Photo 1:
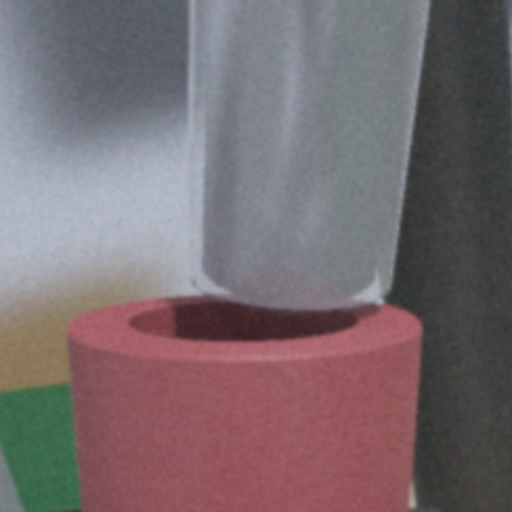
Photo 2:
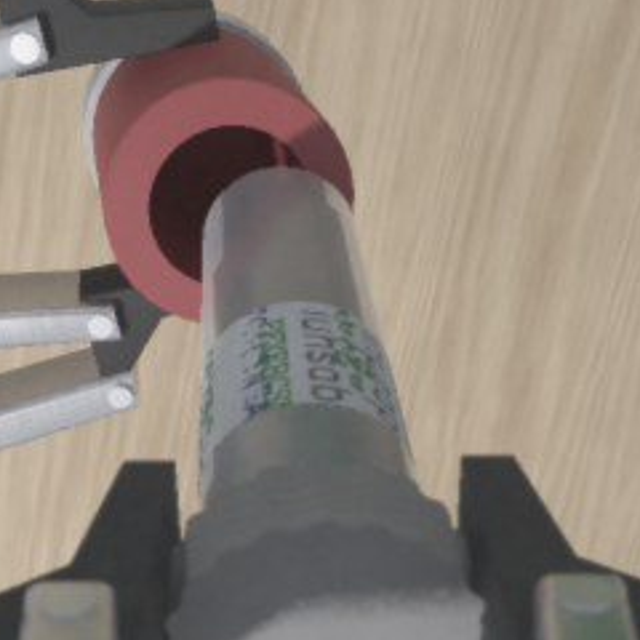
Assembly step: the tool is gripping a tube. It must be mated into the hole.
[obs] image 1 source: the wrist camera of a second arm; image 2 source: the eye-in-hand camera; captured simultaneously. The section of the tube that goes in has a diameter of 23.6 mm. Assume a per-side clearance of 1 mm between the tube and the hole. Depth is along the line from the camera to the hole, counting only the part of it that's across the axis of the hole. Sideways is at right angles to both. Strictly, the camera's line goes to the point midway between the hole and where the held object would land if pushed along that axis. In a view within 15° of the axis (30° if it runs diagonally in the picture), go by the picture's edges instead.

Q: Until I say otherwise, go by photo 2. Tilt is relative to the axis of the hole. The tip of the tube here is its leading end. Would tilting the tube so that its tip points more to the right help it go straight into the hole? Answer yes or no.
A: no
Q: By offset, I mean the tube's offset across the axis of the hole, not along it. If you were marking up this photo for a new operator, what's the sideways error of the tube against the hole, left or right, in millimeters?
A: Right, 4.7 mm
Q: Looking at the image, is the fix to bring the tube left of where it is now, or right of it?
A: The fix is to bring it left.
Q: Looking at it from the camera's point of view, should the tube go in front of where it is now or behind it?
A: front
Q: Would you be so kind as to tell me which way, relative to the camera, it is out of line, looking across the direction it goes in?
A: Away from the camera
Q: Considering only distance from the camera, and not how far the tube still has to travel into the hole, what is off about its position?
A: It is too far from the camera
